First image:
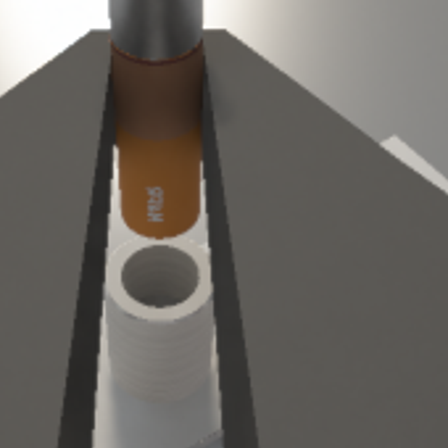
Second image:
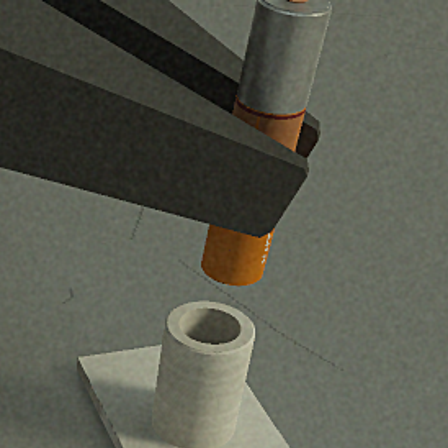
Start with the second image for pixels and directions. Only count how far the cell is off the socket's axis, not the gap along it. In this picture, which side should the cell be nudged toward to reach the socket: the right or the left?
It should be nudged toward the left.
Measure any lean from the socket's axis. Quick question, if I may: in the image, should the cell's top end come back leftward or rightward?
It should come back 2.4° leftward.
